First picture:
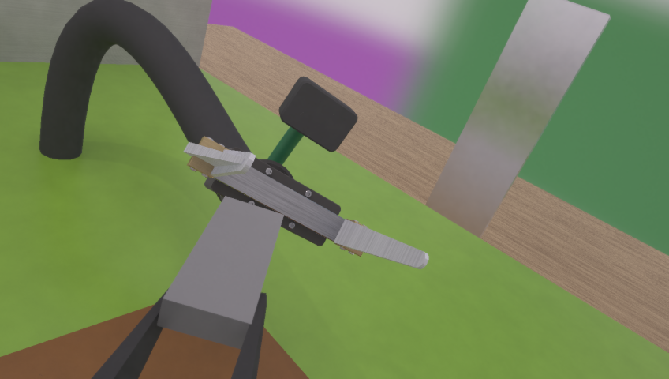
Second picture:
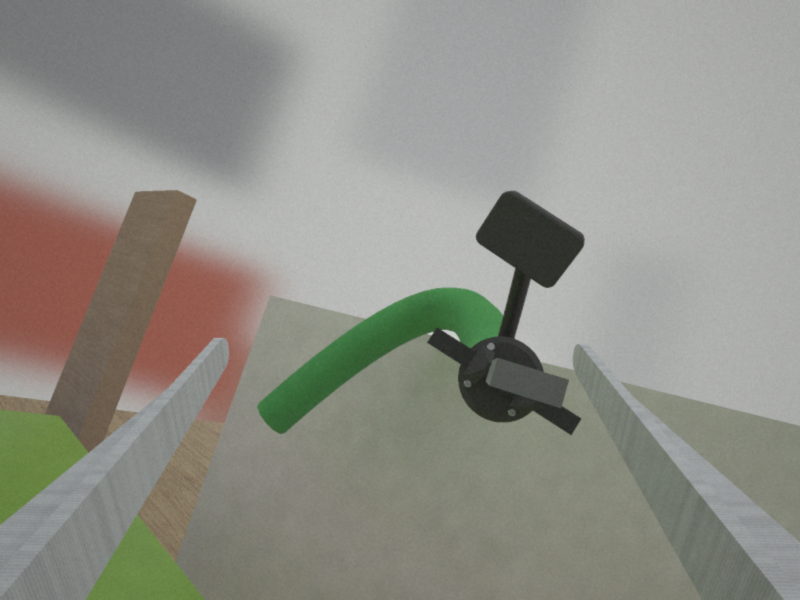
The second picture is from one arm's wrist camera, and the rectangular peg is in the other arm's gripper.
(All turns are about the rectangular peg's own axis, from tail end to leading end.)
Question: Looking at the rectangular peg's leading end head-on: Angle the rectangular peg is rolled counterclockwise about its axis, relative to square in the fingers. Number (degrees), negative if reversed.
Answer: 16
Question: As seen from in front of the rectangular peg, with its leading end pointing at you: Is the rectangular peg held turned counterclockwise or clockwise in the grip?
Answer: counterclockwise
